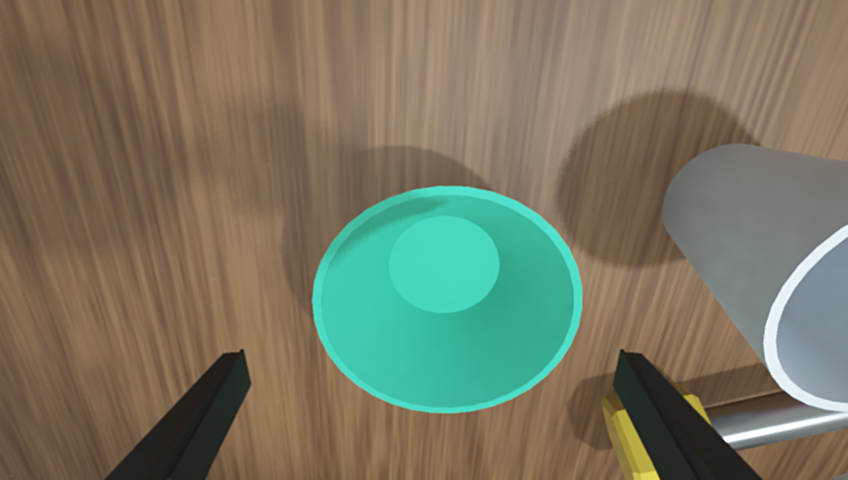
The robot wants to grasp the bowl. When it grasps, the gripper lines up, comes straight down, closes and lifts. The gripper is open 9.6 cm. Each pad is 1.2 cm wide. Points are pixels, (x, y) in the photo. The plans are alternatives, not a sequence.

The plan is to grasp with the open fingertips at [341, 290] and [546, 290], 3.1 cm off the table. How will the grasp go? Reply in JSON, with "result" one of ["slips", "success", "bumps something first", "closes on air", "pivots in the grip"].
{"result": "bumps something first"}

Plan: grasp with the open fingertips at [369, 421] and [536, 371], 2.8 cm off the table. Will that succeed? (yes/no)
no
